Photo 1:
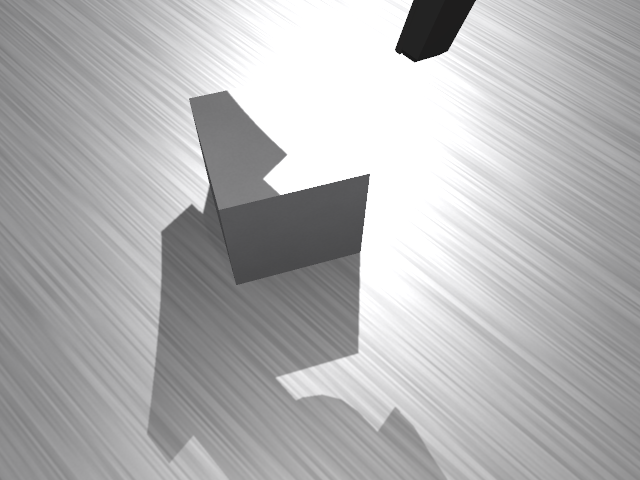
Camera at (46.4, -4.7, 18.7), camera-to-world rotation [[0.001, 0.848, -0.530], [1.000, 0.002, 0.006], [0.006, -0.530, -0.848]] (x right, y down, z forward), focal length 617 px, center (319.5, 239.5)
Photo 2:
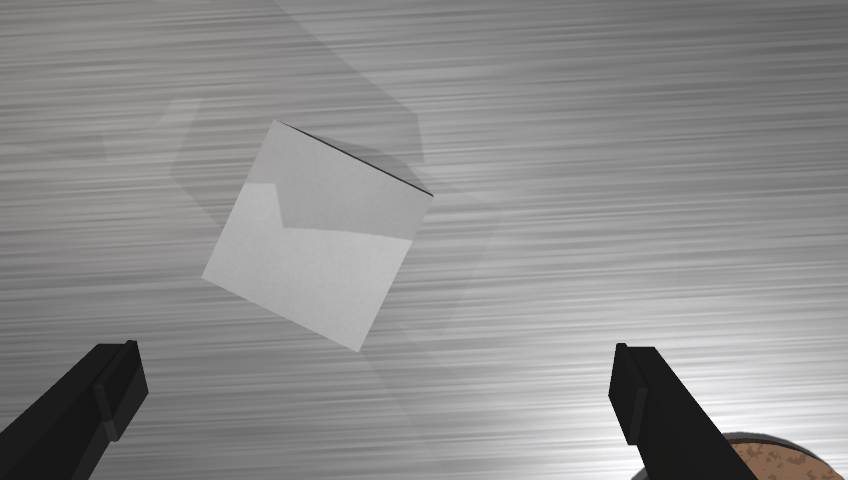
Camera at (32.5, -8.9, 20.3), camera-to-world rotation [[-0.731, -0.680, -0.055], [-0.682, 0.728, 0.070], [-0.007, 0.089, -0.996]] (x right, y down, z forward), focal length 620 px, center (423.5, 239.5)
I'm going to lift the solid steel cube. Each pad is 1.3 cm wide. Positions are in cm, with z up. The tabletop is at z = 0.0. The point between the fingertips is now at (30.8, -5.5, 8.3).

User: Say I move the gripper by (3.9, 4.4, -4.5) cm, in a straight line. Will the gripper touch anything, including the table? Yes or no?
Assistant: Yes

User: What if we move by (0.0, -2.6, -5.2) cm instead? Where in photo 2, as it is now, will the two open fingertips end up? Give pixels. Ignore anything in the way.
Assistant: (289, 245) and (621, 247)

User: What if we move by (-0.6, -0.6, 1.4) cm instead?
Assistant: (155, 388) and (685, 391)

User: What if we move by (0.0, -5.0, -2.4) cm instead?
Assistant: (329, 183) and (731, 185)
